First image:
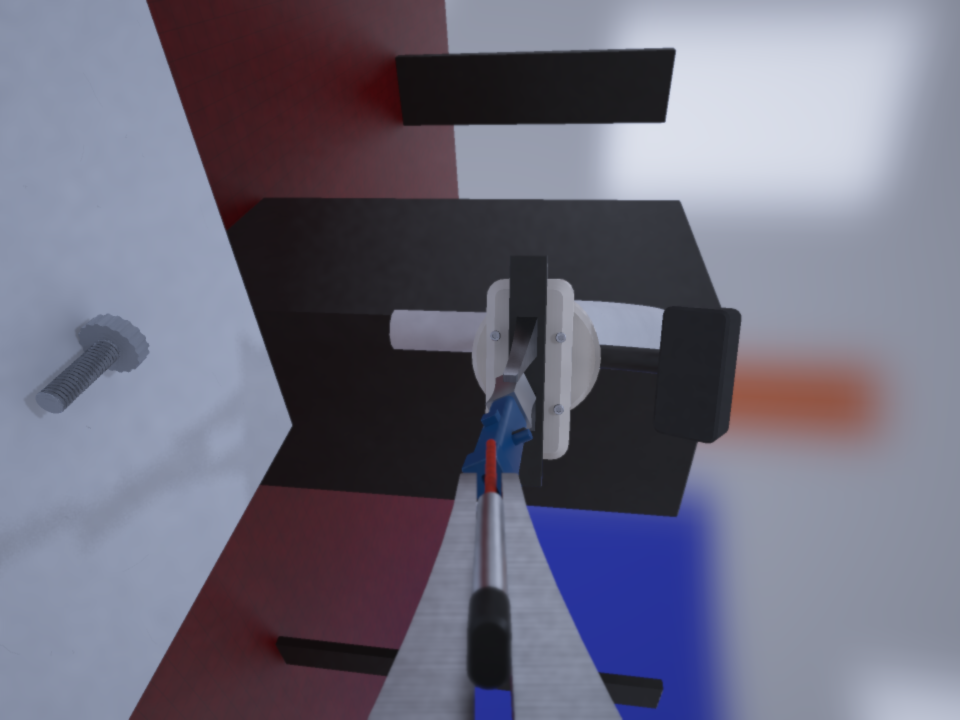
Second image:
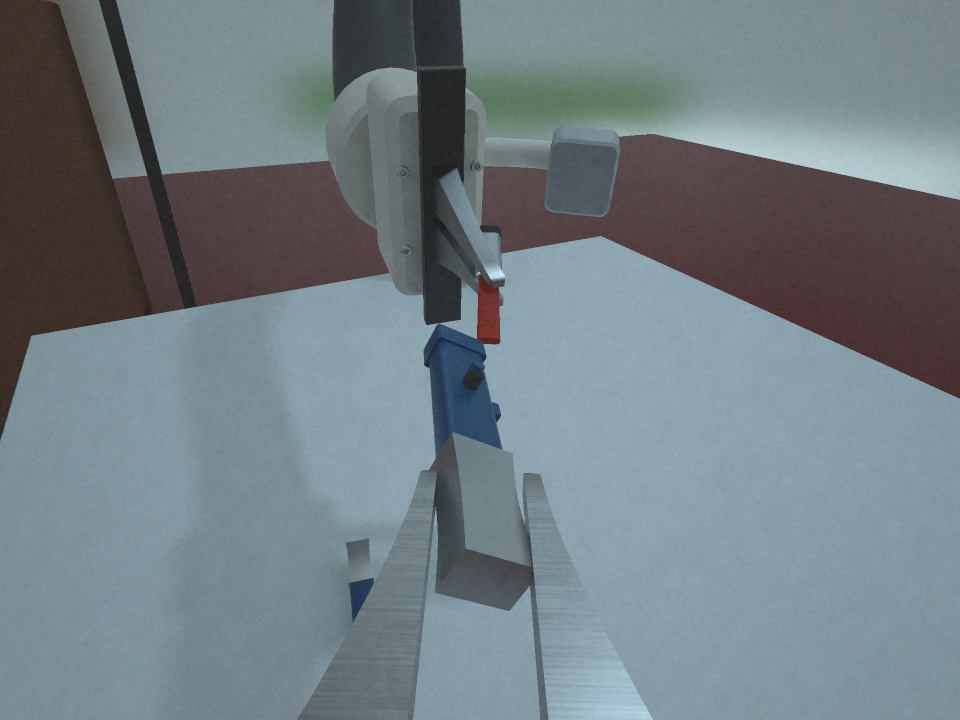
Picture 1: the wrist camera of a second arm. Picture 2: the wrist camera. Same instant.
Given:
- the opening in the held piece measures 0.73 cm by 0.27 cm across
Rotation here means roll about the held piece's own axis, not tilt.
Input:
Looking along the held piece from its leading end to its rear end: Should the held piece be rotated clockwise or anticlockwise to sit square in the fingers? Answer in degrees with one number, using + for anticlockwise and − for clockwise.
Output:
-26
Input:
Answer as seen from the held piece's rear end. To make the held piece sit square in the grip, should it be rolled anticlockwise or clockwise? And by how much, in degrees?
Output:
26° anticlockwise
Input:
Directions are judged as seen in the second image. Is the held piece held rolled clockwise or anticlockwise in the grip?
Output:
Clockwise
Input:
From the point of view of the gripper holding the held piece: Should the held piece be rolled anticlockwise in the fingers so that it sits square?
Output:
Yes
